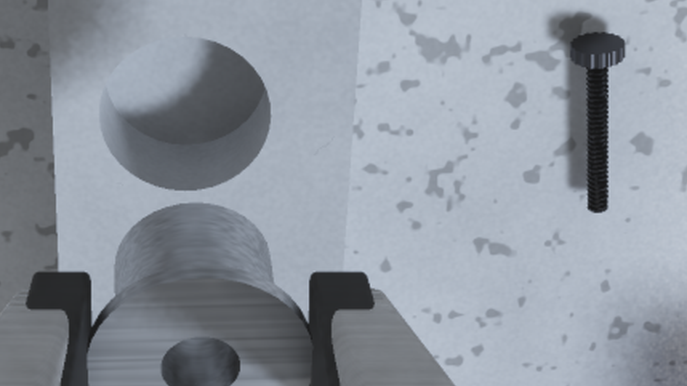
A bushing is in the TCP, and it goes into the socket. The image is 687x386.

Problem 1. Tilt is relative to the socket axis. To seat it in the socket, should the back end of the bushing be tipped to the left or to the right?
left
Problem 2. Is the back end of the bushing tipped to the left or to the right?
right
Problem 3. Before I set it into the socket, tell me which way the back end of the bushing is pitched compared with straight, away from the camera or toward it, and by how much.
Away from the camera by 6°
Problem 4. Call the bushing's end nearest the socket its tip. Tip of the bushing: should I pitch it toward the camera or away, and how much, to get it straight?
Away, 6°
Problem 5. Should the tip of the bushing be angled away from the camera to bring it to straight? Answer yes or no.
yes
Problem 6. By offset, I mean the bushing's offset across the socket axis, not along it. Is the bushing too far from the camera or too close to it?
Too far from the camera, by 1.7 mm.
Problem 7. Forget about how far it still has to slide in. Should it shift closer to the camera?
Yes
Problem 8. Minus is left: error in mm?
1.1 mm
